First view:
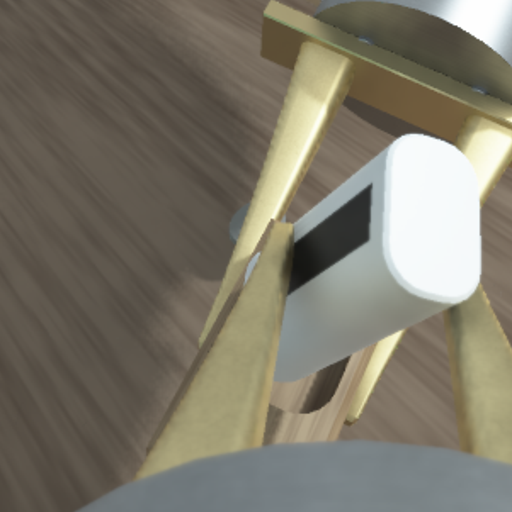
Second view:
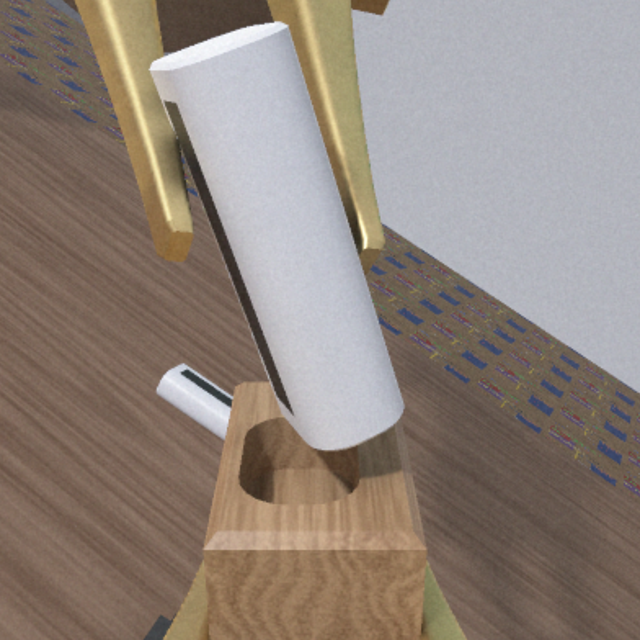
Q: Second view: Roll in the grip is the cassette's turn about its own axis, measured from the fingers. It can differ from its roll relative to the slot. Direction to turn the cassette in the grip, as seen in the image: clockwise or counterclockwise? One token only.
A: counterclockwise
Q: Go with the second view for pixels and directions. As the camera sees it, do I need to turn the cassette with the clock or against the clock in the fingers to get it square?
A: against
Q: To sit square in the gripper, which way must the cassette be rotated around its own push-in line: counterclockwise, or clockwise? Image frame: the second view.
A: It must be rotated counterclockwise, by 2 degrees.
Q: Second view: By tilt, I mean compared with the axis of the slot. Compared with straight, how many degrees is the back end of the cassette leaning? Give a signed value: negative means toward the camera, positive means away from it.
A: -2°
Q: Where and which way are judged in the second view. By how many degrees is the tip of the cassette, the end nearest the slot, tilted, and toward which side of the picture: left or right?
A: 18° to the right
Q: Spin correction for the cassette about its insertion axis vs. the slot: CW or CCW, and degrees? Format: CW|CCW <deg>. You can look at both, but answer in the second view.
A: CW 21
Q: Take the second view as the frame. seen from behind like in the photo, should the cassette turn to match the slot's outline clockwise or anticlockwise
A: clockwise
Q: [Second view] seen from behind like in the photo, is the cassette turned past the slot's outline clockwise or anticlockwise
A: anticlockwise
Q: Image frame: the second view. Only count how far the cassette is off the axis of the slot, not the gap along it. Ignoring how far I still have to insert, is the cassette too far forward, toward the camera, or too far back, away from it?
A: It's too far back.
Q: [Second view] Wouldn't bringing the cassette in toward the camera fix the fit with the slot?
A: Yes
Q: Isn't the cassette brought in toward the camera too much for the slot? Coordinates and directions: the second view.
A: No
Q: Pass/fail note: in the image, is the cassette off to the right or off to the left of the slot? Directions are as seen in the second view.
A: Off to the right
